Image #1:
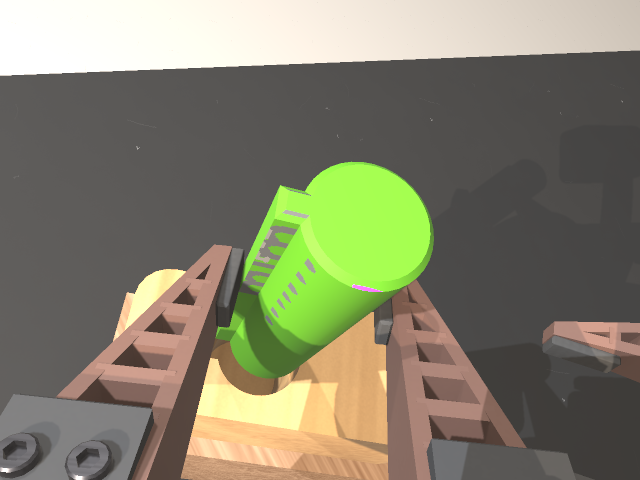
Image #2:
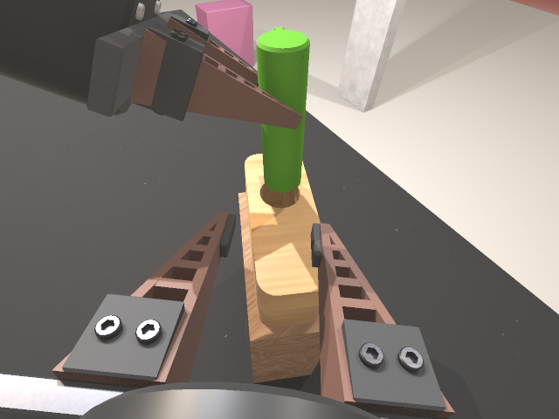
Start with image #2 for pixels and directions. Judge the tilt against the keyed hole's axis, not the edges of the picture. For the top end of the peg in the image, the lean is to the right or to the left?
left
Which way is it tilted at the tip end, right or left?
right
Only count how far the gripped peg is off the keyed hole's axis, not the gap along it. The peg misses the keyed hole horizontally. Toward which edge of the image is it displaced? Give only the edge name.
right
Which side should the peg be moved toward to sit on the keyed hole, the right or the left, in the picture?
left
